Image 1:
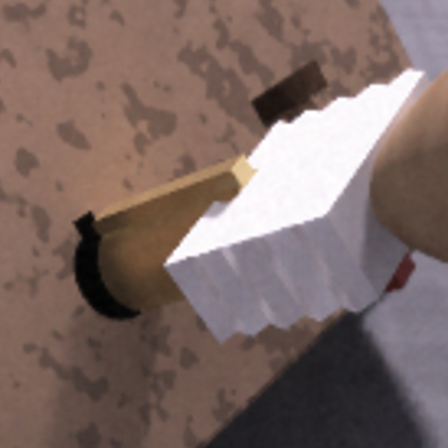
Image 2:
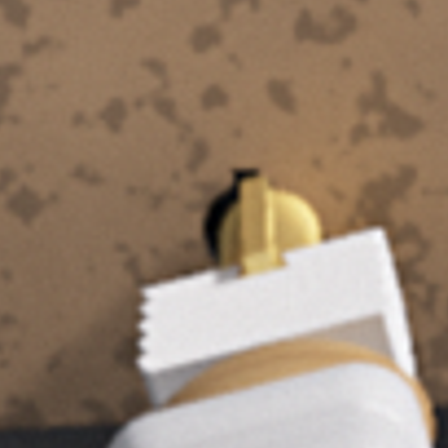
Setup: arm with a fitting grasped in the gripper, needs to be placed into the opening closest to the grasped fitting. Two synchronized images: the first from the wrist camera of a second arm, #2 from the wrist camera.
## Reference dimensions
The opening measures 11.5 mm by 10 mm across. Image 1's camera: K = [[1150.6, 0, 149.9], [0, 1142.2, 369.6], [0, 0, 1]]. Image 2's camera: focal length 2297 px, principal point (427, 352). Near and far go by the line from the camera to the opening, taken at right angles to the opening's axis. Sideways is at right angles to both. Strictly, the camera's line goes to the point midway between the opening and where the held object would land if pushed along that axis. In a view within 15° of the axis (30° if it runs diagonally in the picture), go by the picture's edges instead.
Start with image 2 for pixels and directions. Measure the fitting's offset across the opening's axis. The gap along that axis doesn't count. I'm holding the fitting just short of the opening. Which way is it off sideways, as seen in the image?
Right.
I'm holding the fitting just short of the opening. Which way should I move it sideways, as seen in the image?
Left.
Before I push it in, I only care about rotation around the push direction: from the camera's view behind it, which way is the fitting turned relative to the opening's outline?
Counterclockwise
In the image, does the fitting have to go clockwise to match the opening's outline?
Yes.
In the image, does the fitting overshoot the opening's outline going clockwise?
No.
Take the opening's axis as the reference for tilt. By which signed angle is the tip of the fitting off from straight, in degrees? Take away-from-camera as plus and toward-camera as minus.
-2°
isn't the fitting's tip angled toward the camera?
yes
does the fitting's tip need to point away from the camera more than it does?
yes
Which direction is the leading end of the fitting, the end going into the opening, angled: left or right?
left
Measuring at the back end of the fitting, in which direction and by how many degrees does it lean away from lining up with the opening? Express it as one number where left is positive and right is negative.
-5°
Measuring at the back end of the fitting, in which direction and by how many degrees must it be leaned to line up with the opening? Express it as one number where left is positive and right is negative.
+5°
